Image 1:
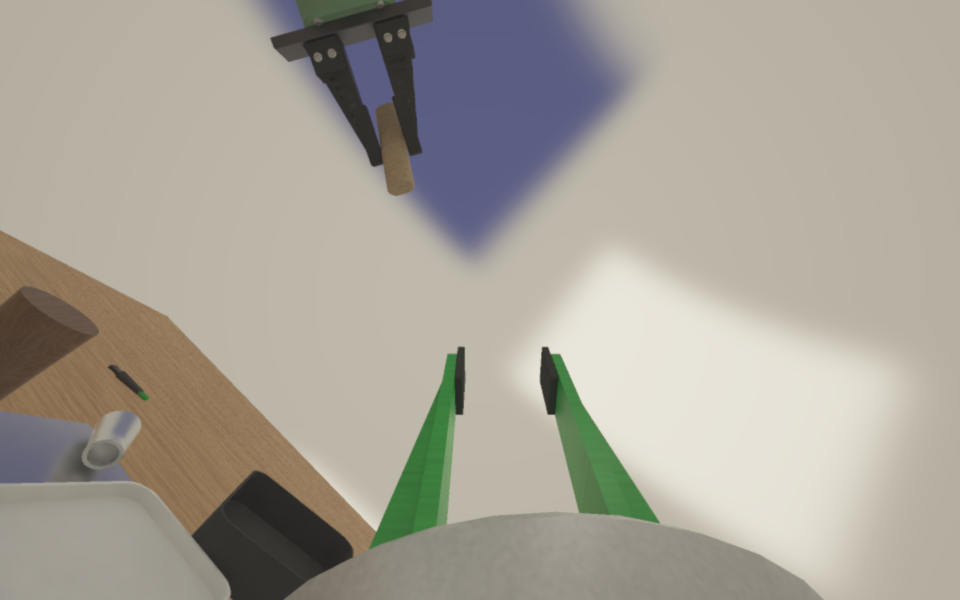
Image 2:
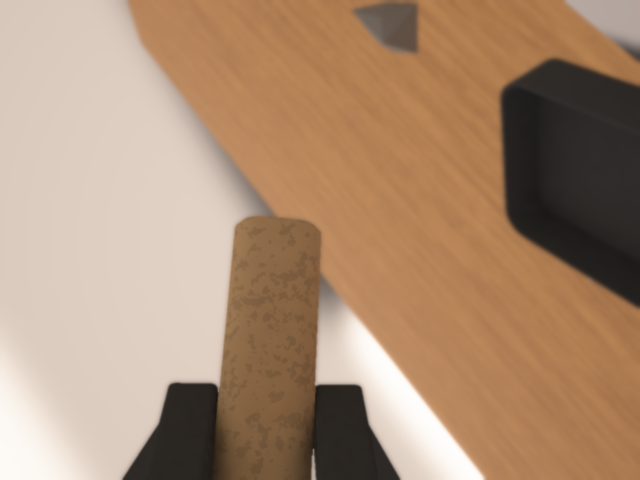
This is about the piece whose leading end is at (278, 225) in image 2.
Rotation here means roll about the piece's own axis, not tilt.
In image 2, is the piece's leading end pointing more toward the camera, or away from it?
away
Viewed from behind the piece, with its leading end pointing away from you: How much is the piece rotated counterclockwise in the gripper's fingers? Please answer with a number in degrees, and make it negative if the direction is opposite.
-4
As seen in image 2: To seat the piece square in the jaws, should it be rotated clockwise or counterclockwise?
counterclockwise
